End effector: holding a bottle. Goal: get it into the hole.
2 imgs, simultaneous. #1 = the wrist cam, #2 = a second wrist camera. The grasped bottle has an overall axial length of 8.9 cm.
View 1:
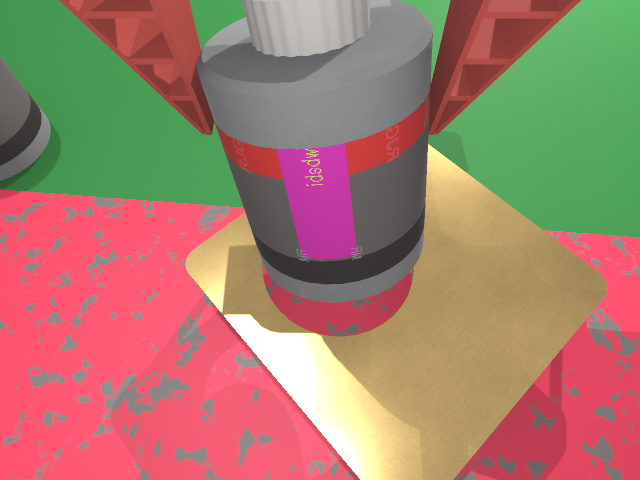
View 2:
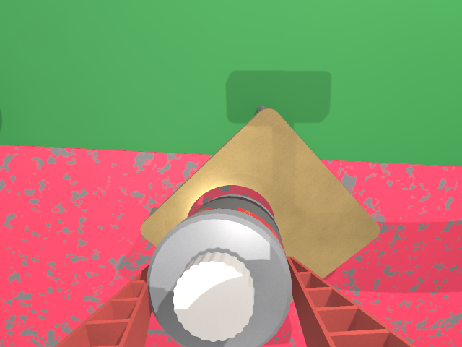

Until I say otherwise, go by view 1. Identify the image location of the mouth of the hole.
(337, 261)
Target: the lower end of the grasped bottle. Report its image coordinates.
(340, 240)
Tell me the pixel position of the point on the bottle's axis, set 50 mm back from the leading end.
(324, 124)
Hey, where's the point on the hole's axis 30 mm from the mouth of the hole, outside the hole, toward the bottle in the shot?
(340, 226)
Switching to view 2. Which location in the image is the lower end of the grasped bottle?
(233, 240)
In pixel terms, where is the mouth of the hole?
(230, 226)
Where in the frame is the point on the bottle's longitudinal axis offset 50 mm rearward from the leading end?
(224, 266)
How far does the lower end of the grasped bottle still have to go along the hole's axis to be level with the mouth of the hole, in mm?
19 mm
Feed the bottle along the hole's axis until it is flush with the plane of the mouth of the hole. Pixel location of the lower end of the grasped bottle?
(231, 226)
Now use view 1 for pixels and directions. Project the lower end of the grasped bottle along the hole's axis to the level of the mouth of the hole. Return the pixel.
(339, 261)
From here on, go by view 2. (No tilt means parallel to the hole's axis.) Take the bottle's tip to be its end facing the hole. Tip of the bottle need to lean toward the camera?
Yes
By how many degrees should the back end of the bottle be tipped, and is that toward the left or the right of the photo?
7°, toward the right.
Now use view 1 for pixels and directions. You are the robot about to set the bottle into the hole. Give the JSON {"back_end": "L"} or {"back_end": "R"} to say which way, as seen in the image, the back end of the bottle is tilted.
{"back_end": "L"}
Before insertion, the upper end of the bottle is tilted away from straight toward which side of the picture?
Left
